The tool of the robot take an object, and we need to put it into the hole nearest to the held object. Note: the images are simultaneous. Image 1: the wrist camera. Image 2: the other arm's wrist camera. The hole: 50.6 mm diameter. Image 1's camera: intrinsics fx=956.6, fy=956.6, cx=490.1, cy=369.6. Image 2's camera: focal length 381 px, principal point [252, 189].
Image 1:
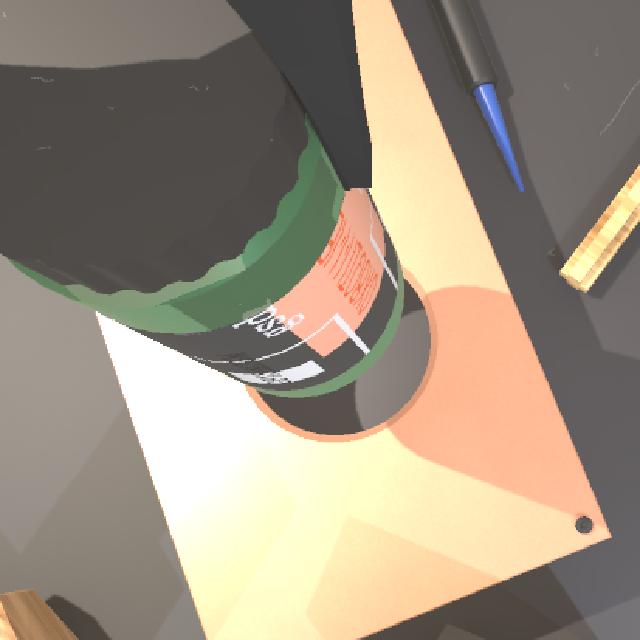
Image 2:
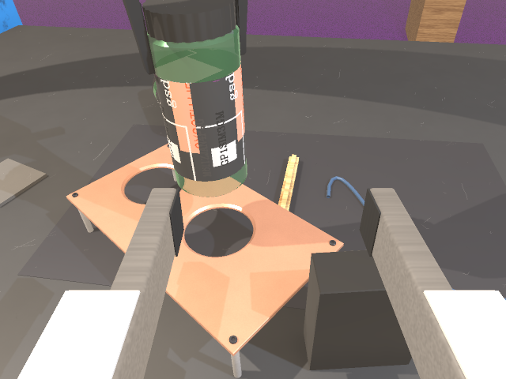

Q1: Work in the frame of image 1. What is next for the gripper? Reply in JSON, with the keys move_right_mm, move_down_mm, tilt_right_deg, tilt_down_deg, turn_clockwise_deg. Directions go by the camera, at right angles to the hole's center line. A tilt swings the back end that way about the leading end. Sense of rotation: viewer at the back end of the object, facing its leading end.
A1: {"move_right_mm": -0.8, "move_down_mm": 1.6, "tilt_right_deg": 0, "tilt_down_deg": 0, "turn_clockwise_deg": 0}
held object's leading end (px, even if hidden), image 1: [301, 295]
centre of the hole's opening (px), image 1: [336, 341]
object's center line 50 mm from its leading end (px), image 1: [236, 227]
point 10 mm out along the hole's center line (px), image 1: [329, 334]
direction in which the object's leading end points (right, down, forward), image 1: [0.03, 0.15, 0.99]
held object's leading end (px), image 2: [212, 176]
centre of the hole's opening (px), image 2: [218, 228]
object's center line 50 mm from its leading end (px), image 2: [203, 106]
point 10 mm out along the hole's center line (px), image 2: [217, 218]
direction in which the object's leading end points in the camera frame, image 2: [0.04, 0.76, 0.64]
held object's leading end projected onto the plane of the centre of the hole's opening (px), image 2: [218, 226]
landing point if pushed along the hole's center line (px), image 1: [339, 335]
